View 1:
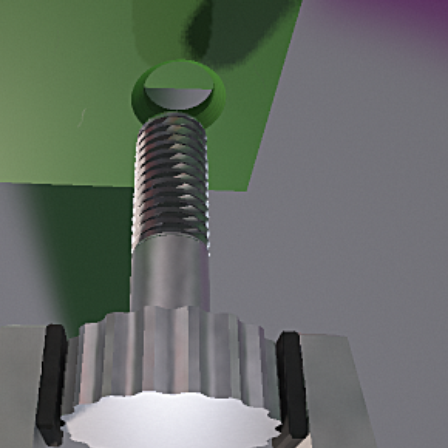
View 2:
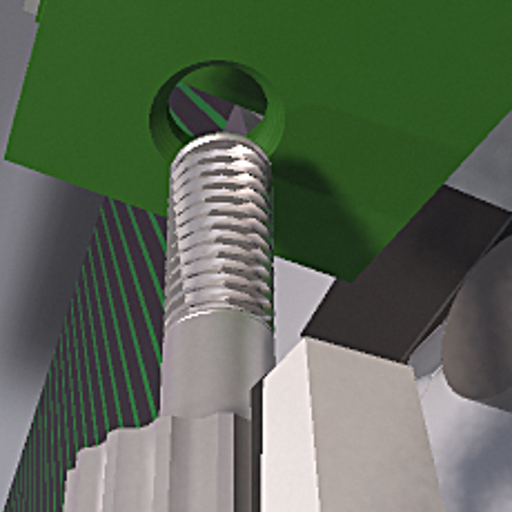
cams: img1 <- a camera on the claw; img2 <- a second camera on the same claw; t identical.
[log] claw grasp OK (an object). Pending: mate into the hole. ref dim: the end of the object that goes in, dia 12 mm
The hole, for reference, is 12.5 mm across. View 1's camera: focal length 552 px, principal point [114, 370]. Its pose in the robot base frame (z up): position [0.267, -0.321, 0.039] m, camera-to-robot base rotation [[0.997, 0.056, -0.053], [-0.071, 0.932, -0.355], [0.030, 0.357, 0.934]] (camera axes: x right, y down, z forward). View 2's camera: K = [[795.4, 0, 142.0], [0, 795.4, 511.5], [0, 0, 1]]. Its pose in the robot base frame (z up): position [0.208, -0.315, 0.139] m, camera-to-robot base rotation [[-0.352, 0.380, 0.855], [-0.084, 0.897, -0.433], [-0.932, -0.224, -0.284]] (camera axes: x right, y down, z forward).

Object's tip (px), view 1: [171, 138]
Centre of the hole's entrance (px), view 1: [178, 101]
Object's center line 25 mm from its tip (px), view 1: [170, 262]
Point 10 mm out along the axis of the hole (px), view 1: [176, 146]
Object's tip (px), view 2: [220, 171]
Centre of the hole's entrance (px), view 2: [216, 124]
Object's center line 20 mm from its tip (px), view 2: [219, 311]
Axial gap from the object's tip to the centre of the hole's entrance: 9 mm
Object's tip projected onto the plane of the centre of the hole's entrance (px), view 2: [223, 119]
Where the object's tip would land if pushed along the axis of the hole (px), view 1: [173, 98]
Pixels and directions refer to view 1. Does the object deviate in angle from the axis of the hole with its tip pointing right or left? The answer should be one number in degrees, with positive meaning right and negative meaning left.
-1
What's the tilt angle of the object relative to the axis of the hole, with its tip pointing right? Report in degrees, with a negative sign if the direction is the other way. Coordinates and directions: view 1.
-1
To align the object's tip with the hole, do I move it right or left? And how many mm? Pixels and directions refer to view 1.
1 mm right
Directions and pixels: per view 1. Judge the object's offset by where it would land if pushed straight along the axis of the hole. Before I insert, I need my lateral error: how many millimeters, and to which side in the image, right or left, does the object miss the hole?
1 mm, left
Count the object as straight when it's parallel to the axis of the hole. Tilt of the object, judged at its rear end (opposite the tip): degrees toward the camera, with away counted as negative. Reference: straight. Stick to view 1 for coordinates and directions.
3°
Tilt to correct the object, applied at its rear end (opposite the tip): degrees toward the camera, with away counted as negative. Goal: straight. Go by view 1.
-3°
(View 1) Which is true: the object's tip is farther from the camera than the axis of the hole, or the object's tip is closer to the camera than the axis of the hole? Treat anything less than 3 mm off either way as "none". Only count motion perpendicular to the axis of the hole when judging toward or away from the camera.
none
